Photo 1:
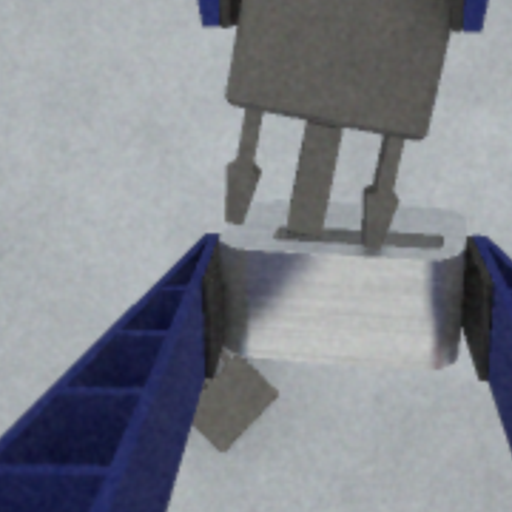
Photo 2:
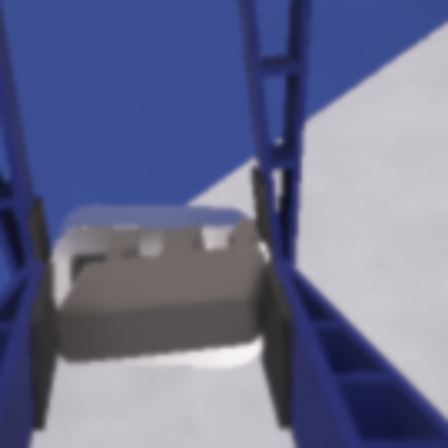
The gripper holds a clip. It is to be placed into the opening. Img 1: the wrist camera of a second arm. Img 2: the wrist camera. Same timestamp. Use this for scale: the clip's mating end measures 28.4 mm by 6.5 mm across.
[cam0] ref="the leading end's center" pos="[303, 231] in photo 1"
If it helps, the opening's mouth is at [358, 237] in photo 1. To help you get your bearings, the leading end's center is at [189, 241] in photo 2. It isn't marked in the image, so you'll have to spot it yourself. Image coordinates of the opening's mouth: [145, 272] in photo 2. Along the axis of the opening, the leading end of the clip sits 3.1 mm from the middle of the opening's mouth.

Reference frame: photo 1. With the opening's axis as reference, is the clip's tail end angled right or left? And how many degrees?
11° right
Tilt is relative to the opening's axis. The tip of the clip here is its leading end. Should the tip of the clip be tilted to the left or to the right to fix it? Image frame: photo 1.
The tip should be tilted to the right.
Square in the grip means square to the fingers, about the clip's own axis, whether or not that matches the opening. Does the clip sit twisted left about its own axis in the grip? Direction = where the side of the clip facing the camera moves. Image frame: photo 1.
no
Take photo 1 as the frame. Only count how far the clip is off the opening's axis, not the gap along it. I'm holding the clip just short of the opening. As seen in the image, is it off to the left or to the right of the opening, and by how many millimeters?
To the left, 9.2 mm
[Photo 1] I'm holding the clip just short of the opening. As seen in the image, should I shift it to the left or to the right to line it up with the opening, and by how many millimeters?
To the right, 9.2 mm
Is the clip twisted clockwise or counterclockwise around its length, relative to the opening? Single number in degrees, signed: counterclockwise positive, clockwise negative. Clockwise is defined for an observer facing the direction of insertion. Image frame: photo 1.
11
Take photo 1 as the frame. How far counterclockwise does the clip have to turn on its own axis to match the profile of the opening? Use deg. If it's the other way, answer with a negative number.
-11
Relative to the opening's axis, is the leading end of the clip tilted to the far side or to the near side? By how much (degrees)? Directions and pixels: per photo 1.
4° to the near side
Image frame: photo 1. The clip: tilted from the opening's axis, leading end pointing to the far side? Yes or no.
no
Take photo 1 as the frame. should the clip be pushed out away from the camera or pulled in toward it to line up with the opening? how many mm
pushed out away from the camera, 5.7 mm
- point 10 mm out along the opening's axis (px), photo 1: [358, 181]
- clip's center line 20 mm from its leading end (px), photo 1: [326, 112]
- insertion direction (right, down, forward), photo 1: [0.00, 0.95, 0.32]
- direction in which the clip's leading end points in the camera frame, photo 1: [-0.19, 0.95, 0.24]
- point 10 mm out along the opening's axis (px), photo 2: [146, 287]
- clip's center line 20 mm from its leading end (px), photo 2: [173, 279]
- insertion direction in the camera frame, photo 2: [0.00, -0.25, 0.97]
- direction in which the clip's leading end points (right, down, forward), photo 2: [0.18, -0.34, 0.92]
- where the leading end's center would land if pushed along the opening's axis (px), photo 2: [189, 237]
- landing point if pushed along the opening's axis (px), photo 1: [303, 248]
